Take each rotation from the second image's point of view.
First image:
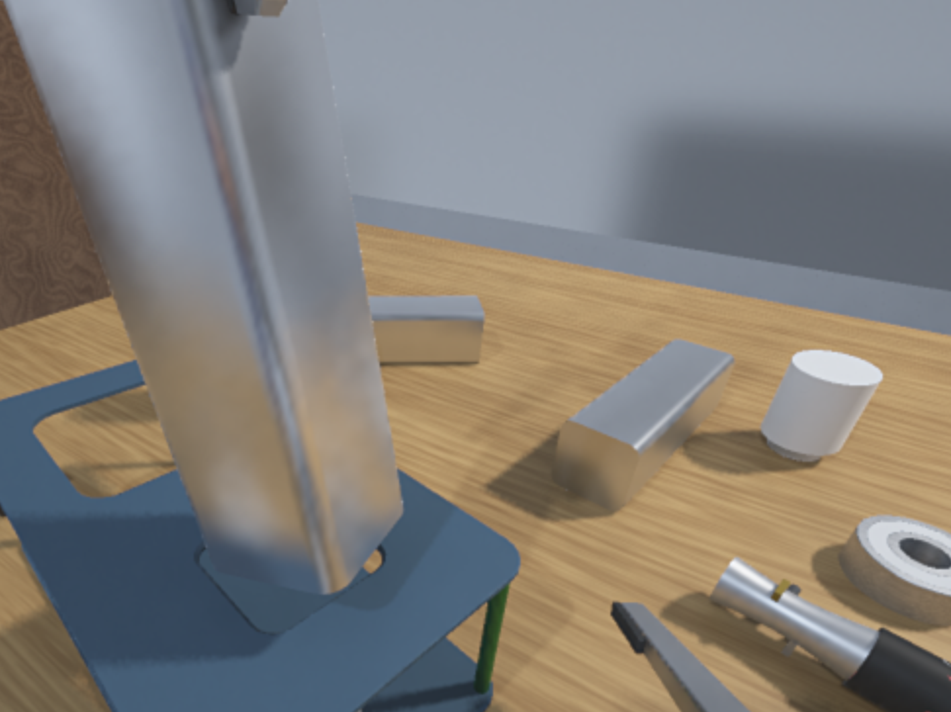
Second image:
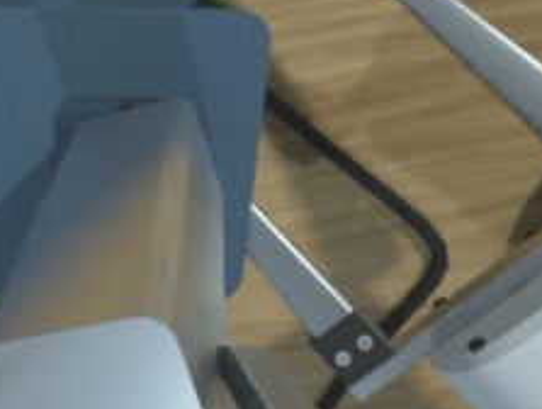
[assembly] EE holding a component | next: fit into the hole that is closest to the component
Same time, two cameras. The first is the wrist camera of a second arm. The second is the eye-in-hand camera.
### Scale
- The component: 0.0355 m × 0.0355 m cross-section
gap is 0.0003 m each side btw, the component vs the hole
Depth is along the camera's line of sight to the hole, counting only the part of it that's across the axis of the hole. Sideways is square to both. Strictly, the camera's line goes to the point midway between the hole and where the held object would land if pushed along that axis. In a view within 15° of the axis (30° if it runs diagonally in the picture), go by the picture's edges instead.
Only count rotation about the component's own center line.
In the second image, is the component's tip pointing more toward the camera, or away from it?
Away
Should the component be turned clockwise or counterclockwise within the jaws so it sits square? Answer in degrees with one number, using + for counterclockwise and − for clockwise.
-22
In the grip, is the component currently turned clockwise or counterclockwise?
Counterclockwise
